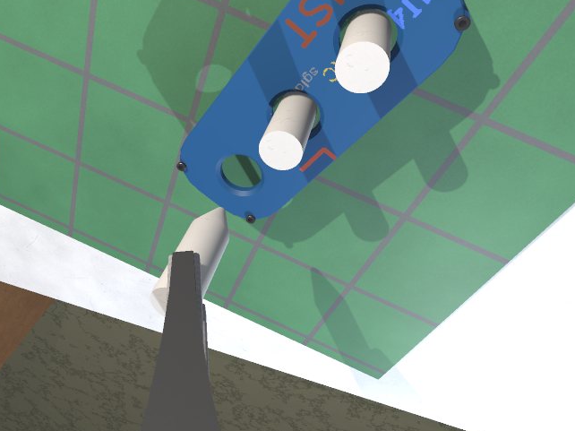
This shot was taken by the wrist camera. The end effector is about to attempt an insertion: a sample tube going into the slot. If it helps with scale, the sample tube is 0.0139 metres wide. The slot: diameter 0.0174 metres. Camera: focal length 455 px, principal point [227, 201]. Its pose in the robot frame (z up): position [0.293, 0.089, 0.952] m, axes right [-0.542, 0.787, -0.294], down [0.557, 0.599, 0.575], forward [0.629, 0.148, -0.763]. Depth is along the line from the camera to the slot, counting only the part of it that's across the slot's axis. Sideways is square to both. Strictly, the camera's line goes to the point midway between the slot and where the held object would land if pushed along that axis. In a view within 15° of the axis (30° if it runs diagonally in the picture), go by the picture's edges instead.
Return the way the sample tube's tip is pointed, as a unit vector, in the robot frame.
[0.00, 0.00, -1.00]

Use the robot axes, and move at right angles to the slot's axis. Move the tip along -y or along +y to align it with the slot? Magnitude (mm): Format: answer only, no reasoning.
0 mm

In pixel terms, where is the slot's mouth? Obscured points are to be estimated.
[239, 175]

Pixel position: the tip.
[220, 211]

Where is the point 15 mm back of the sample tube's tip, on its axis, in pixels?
[207, 237]

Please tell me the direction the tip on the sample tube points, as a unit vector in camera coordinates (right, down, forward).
[0.29, -0.58, 0.76]

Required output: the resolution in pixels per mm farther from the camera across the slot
2.0

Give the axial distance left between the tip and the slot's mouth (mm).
26

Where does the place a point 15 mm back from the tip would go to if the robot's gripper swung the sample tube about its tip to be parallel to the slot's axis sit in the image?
[207, 237]

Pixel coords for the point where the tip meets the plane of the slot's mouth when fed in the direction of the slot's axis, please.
[240, 172]
